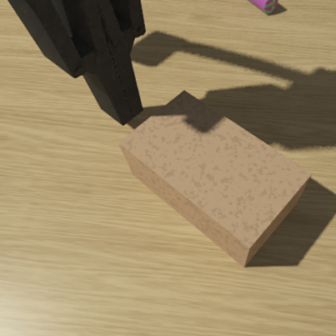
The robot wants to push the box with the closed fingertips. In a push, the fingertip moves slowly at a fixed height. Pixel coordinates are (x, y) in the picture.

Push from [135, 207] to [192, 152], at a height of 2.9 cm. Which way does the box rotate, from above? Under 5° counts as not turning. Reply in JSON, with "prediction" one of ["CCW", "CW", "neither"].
{"prediction": "CW"}
